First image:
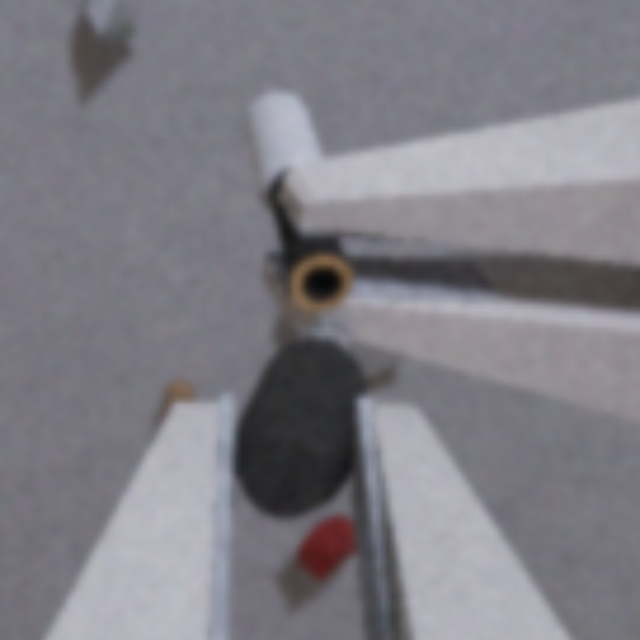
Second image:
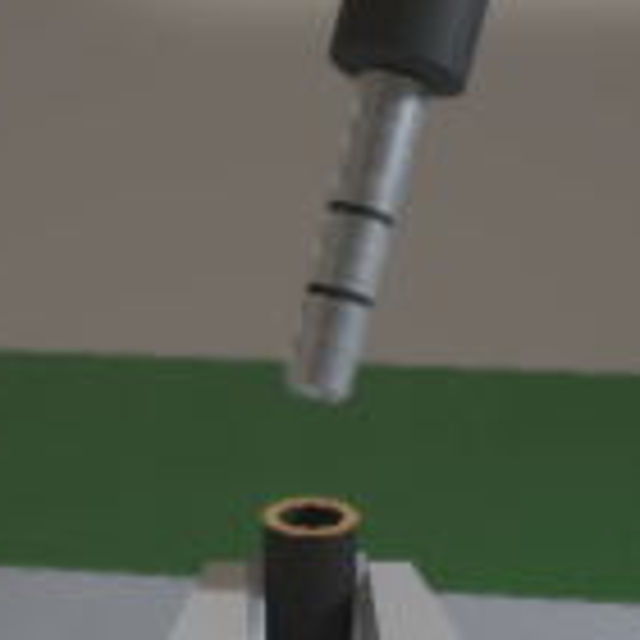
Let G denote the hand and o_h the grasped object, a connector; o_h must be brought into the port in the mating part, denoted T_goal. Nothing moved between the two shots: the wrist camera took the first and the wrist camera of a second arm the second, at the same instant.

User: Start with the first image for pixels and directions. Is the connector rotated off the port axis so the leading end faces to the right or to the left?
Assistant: Right
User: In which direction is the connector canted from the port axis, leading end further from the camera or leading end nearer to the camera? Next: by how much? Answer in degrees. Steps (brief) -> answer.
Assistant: Leading end at (334, 327)
50 mm back along its center line: (294, 445)
If it were straight, that would be at (401, 566)
The difference has a component of 122.5 px nearer to the camera
At about 6.91 px/mm, that's 122.5 / 6.91 = 17.7 mm
Its tail end leans asin(17.7 / 50) = 21° that way, so its leading end points further from the camera
Answer: 21° further
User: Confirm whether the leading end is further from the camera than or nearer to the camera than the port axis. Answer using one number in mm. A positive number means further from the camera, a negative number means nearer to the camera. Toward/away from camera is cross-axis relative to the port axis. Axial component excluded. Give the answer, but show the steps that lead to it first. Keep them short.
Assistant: The first image: leading end at (334, 327), port at (321, 284)
The second image: leading end at (313, 396), port at (310, 516)
Let g be the gap along the axis, d the offset away from the first image's camera, and s the offset to the right in the first image
s ≈ 0.0 mm
In the first image it looks 6.5 mm out along the axis: 0.52 g + 0.85 d = 6.5
In the second image it looks 11.4 mm out along the axis: 0.92 g - 0.19 d - 0.33 s = 11.4
Solving: g = 12.4 mm, d = 0.1 mm
Answer: 0.1
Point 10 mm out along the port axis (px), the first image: (331, 319)
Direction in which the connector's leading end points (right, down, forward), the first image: [0.14, -0.36, 0.92]
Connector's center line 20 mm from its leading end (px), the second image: (367, 184)
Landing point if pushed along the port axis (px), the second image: (310, 516)
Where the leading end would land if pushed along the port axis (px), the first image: (321, 284)
